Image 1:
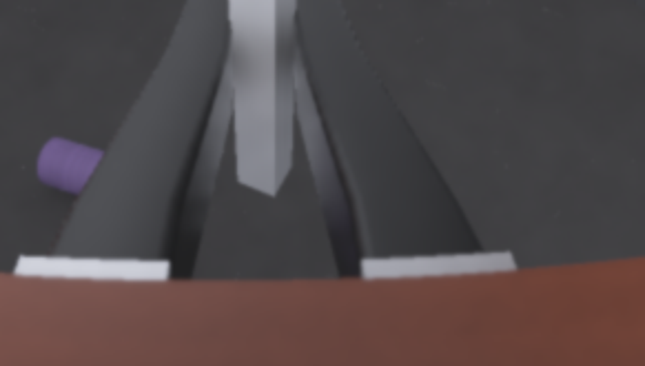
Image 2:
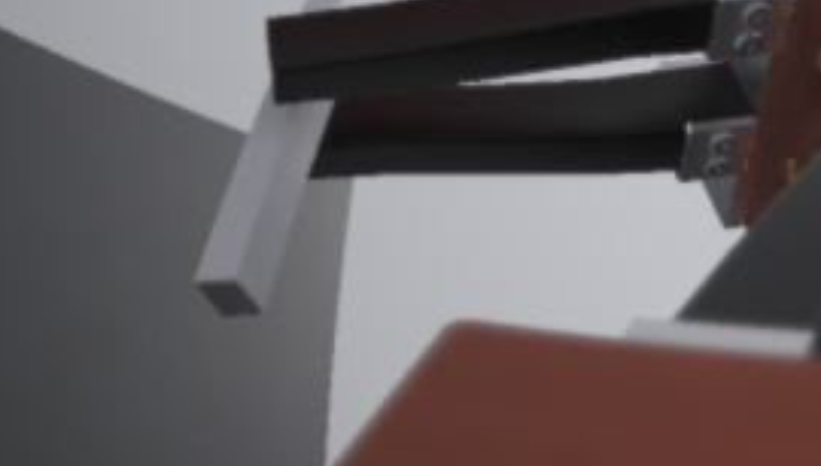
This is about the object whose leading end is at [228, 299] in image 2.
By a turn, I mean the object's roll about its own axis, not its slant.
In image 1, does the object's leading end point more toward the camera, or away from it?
Away

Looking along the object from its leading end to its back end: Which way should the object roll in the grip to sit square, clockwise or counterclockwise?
Clockwise

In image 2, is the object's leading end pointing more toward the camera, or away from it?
Toward

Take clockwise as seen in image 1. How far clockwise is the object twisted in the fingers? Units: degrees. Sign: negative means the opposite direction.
27

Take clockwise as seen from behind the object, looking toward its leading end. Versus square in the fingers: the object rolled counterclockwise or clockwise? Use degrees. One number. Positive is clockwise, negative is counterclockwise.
27

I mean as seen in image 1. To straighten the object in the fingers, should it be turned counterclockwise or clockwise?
Counterclockwise
